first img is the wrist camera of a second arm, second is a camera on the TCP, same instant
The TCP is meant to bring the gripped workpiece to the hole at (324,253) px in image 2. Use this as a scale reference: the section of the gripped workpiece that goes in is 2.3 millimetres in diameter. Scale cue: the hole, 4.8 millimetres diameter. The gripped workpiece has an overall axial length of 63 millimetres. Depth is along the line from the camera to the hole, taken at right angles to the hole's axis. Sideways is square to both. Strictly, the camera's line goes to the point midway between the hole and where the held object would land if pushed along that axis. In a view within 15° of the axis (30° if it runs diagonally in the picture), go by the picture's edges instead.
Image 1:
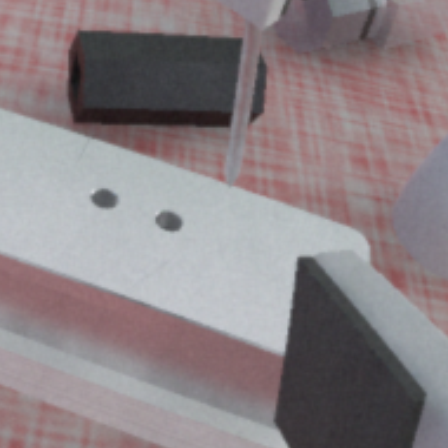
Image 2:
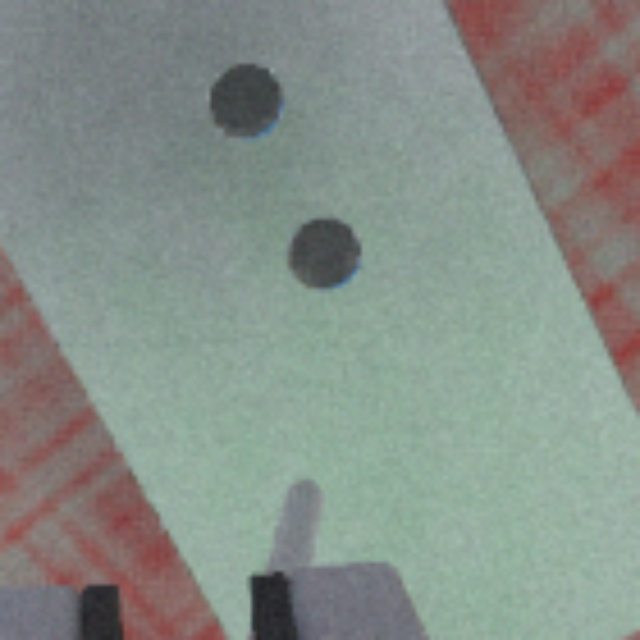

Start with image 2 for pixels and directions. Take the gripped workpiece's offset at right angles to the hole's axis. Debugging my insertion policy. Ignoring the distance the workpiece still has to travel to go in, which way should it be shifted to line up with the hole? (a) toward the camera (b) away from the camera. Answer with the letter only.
a

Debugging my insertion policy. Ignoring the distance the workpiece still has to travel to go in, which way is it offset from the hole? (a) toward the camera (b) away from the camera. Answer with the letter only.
b

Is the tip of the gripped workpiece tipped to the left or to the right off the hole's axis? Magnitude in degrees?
8 deg right

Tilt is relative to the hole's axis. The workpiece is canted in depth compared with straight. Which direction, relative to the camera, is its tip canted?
Away from the camera
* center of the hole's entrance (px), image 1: (169, 220)
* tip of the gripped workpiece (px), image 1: (229, 187)
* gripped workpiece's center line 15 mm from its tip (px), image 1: (241, 114)
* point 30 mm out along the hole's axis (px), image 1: (212, 78)
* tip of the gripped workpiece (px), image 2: (309, 480)
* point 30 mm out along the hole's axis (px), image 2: (391, 398)
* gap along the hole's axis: 17 mm
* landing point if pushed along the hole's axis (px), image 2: (283, 389)
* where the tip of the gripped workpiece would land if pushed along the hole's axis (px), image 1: (200, 262)

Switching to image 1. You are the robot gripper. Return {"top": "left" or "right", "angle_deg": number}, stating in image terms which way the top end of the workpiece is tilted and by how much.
{"top": "left", "angle_deg": 7}

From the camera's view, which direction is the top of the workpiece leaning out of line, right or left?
Left
